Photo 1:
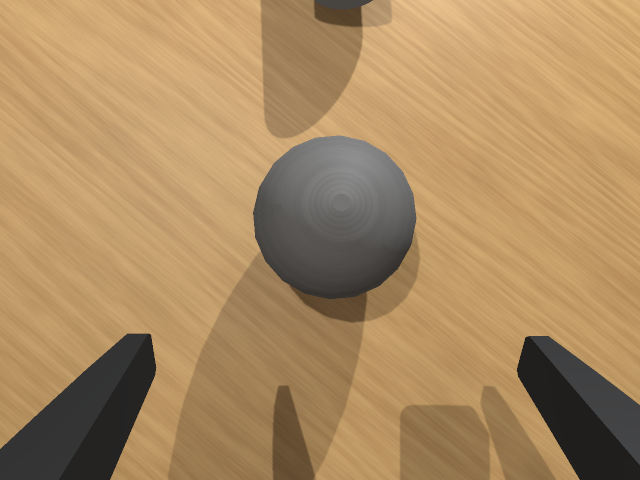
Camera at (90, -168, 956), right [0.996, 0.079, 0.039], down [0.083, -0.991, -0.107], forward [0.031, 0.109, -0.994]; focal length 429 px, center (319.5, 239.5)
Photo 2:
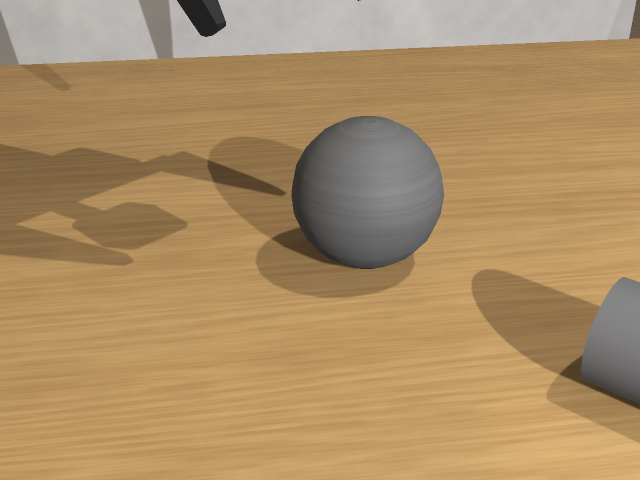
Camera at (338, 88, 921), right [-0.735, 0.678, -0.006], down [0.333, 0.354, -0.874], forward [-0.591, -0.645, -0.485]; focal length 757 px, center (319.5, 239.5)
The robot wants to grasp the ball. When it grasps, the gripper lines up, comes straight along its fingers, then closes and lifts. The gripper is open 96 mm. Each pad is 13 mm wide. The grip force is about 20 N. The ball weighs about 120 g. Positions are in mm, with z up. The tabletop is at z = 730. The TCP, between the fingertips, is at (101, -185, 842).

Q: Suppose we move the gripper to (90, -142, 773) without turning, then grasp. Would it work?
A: Yes

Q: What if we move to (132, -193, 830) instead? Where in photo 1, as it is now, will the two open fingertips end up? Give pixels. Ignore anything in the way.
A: (273, 383) and (601, 384)

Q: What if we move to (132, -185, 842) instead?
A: (276, 360) and (636, 362)
